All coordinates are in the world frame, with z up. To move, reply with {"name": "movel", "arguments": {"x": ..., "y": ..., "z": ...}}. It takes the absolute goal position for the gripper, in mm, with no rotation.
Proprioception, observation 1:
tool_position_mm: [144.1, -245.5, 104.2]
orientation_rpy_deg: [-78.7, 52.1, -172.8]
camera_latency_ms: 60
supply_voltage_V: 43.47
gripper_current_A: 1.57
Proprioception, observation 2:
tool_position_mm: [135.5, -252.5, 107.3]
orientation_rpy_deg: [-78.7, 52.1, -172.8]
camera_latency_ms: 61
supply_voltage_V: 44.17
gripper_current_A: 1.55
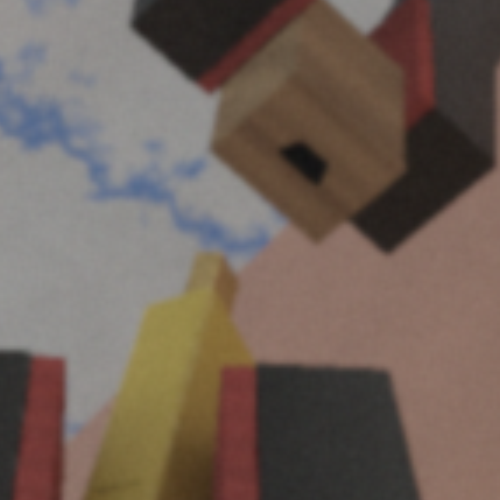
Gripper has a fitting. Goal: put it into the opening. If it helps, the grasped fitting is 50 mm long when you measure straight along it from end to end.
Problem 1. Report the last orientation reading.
[-78.7, 52.1, -172.8]
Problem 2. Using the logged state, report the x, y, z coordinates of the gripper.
[135.5, -252.5, 107.3]
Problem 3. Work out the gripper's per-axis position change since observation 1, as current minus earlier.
[-8.6, -7.0, 3.1]
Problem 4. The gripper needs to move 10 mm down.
{"name": "movel", "arguments": {"x": 135.5, "y": -252.5, "z": 97.3}}
